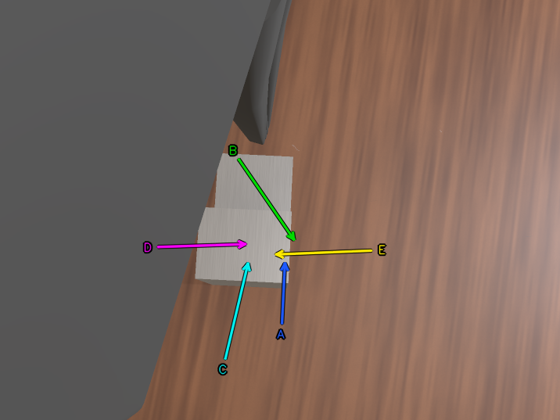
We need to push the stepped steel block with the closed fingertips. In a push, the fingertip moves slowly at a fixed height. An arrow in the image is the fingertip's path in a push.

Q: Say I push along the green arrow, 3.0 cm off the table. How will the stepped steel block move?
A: It slides, and turns clockwise by about 25° (seen from above).
